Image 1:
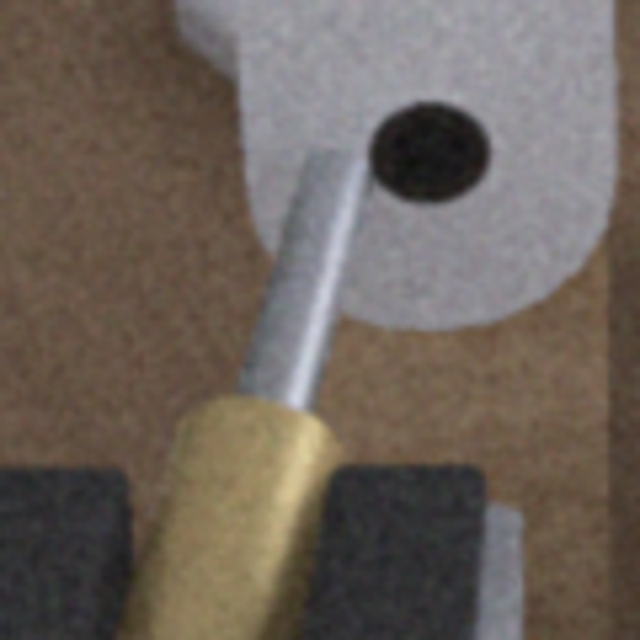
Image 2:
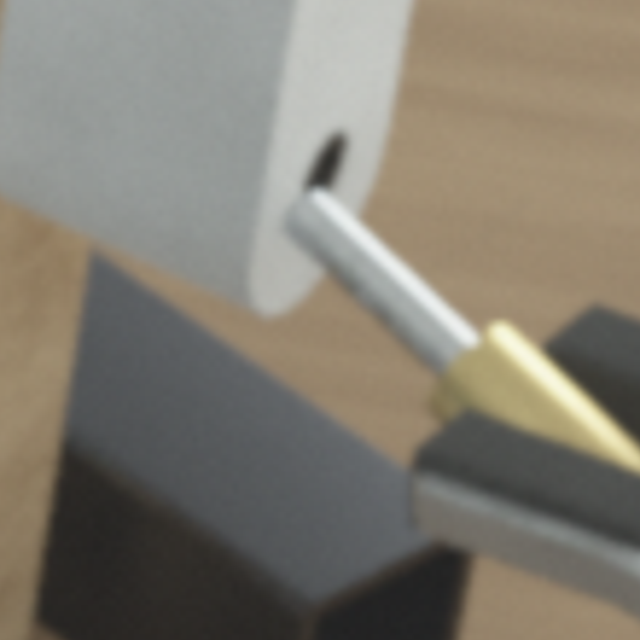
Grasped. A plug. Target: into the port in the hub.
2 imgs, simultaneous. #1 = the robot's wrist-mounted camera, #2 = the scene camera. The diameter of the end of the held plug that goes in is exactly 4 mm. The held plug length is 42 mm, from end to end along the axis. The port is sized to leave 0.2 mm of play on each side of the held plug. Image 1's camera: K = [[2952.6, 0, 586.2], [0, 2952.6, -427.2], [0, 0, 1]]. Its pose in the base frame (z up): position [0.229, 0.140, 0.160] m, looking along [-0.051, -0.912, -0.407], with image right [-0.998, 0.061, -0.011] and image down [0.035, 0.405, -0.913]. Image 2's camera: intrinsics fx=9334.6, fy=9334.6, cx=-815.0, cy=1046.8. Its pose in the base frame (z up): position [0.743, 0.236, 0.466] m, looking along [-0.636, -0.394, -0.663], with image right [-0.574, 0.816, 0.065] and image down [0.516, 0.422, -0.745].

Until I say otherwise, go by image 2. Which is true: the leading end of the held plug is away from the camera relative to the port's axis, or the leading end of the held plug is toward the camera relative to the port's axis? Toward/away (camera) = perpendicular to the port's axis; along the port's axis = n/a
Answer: Toward
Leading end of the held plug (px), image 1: (339, 168)
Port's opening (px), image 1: (429, 153)
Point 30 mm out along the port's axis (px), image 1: (438, 550)
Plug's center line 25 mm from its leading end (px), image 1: (227, 576)
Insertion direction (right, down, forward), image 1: [-0.06, -0.41, 0.91]
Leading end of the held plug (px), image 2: (297, 207)
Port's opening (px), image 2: (323, 171)
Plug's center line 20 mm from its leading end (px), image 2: (488, 388)
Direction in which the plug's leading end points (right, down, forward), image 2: [-0.64, -0.68, 0.35]
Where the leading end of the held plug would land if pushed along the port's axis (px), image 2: (290, 204)
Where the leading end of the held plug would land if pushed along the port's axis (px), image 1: (339, 161)
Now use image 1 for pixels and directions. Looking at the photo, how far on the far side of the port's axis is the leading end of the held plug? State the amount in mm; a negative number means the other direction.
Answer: 0.4
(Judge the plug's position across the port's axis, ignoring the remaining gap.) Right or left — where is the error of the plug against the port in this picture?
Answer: Left
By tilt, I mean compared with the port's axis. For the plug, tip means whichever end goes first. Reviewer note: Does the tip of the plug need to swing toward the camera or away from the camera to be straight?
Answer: The tip needs to swing 14° away from the camera.
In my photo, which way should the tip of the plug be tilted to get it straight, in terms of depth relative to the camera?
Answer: Away from the camera
